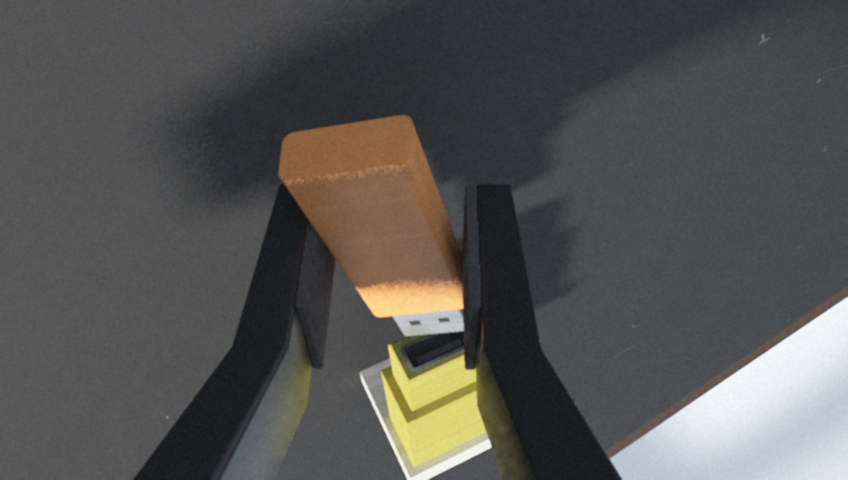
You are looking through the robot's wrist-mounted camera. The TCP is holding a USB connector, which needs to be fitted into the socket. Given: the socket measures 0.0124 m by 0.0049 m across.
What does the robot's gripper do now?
Tilt the USB connector's rear end 11 degrees to the right and 5 degrees further from the camera, pivoting on its tip. Roll it 27 degrees anticlockwise, as seen from its rear end. Then push it straight in.

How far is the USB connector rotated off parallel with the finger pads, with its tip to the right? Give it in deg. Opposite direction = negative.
12

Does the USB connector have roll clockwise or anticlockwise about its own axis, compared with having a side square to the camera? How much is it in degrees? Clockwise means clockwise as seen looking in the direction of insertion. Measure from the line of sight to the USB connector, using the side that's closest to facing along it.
clockwise, 24 degrees

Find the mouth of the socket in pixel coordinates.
(436, 345)

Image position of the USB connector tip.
(436, 322)

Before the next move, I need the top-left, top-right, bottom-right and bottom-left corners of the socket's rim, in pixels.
(402, 348), (459, 323), (470, 342), (413, 368)

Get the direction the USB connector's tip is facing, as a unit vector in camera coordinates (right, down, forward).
[0.23, 0.51, 0.83]

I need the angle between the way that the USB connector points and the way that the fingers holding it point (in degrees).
83 degrees

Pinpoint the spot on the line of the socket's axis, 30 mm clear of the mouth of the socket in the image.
(431, 255)

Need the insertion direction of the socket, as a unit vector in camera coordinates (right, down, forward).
[0.05, 0.61, 0.79]

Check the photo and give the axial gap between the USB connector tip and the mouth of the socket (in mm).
8.6 mm

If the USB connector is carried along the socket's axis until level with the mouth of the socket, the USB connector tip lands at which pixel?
(437, 345)

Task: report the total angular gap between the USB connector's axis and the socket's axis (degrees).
12 degrees
